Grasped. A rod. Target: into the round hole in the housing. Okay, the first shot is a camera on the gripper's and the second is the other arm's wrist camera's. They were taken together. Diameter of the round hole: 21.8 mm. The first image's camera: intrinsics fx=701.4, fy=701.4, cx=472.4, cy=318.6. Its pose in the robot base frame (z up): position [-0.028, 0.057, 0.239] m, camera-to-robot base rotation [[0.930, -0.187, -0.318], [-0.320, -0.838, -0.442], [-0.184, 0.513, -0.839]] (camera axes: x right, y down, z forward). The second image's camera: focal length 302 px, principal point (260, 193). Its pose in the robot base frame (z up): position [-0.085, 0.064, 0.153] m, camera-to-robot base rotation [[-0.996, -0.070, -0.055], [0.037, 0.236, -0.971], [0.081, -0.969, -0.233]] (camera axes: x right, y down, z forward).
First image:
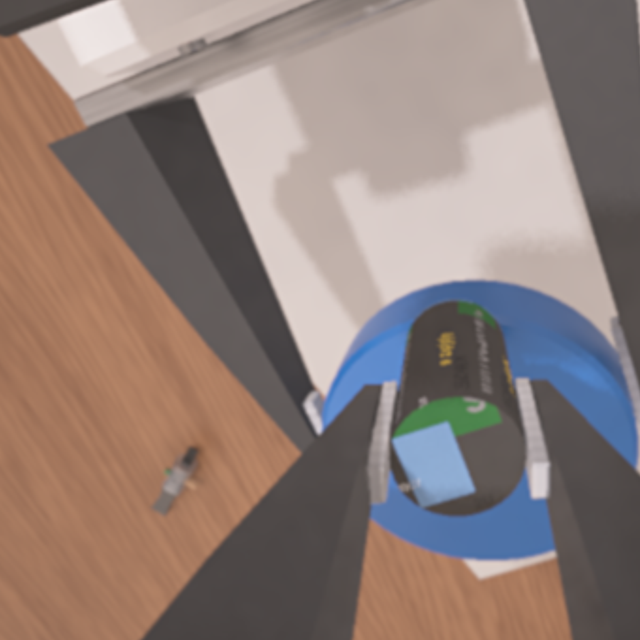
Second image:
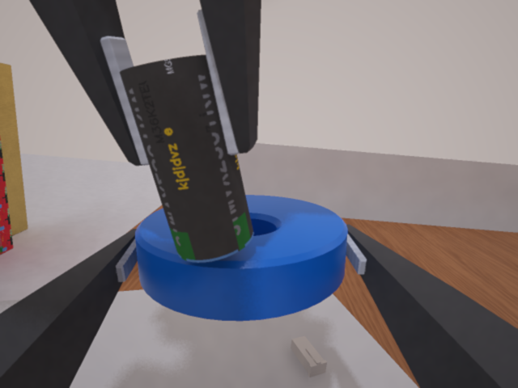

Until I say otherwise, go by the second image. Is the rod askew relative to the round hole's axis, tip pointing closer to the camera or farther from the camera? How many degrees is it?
farther, 6 deg

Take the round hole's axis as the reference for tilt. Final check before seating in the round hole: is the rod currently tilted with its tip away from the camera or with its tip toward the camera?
It is tilted with its tip 6° away from the camera.

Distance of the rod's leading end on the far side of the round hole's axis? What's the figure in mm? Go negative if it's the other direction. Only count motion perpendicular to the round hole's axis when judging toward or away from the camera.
-25.0

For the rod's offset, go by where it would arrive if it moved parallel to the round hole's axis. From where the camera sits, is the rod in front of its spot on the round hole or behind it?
in front

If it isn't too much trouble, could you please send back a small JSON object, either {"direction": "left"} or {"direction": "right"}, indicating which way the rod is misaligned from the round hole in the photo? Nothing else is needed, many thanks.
{"direction": "left"}

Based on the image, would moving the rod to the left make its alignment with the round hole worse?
Yes

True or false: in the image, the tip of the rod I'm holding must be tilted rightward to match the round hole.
False

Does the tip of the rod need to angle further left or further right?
Further left
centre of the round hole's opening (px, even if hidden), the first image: (463, 434)
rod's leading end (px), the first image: (455, 346)
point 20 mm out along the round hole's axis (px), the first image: (452, 496)
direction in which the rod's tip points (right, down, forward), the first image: [-0.03, -0.35, 0.94]
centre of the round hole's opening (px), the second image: (245, 223)
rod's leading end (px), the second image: (215, 239)
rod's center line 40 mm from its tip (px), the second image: (173, 80)
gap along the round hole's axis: 4.1 mm
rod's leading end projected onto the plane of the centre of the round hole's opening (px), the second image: (216, 254)
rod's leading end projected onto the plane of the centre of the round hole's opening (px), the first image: (458, 335)

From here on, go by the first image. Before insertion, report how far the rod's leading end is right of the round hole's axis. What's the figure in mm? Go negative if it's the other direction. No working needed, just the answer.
-5.6
